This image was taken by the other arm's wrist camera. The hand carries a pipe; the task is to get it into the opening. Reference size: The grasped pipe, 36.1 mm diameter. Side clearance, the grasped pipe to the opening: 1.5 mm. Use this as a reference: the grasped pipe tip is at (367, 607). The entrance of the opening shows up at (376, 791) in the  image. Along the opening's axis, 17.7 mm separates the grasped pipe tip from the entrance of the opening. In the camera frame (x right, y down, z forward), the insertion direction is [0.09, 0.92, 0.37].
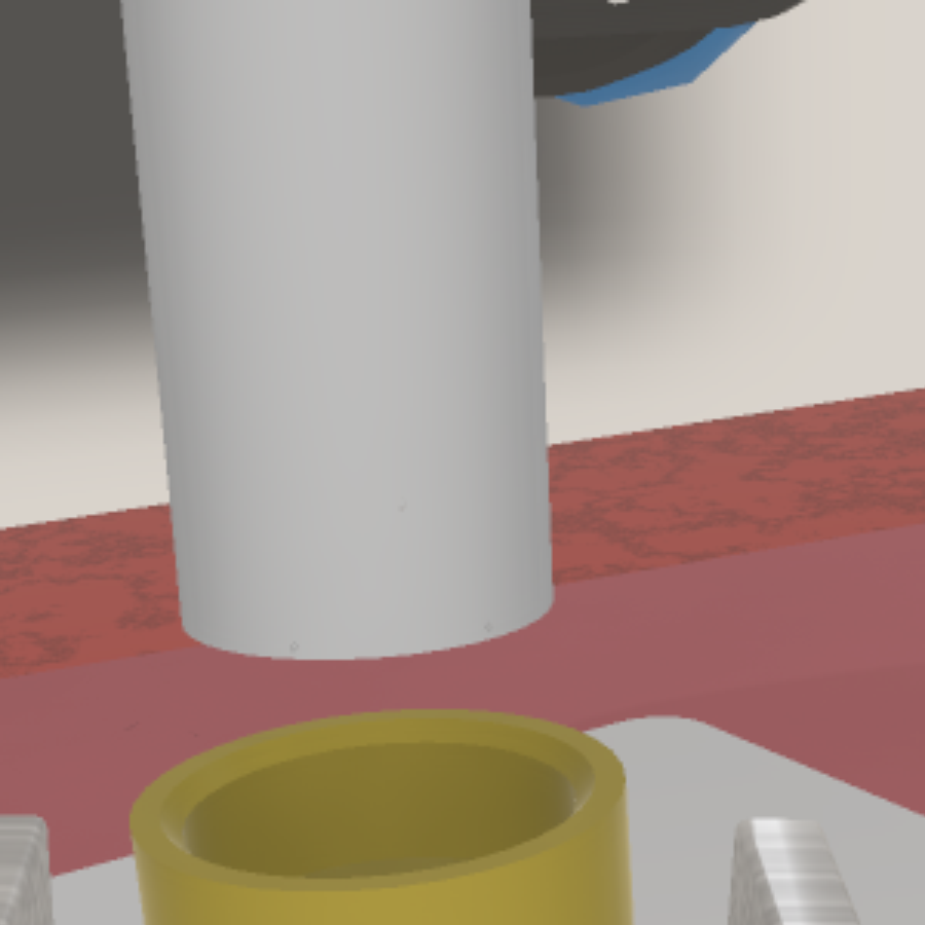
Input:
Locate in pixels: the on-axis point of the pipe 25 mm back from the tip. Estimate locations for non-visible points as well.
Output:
(349, 347)

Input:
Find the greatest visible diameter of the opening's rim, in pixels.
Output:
395 px

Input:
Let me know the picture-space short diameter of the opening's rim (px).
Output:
140 px

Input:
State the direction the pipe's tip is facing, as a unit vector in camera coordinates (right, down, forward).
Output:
[0.06, 0.94, 0.35]

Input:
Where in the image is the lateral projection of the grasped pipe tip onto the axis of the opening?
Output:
(359, 618)

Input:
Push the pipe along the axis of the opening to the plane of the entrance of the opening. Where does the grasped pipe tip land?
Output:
(384, 778)

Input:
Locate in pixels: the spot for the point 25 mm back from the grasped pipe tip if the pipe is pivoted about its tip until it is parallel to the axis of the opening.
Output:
(342, 349)

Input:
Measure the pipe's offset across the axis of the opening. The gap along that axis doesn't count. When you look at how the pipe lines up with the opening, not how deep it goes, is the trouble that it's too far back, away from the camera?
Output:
Yes

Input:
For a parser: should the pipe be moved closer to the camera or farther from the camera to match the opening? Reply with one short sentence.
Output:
It should be moved closer to the camera.

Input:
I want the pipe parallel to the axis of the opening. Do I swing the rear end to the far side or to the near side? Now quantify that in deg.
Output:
near side, 1.5 degrees

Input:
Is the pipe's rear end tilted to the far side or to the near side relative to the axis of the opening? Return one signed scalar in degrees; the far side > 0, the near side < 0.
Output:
1.5

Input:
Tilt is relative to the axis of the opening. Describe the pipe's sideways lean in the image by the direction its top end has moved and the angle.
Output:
Right, 1.7°

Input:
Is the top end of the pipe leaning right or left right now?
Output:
Right
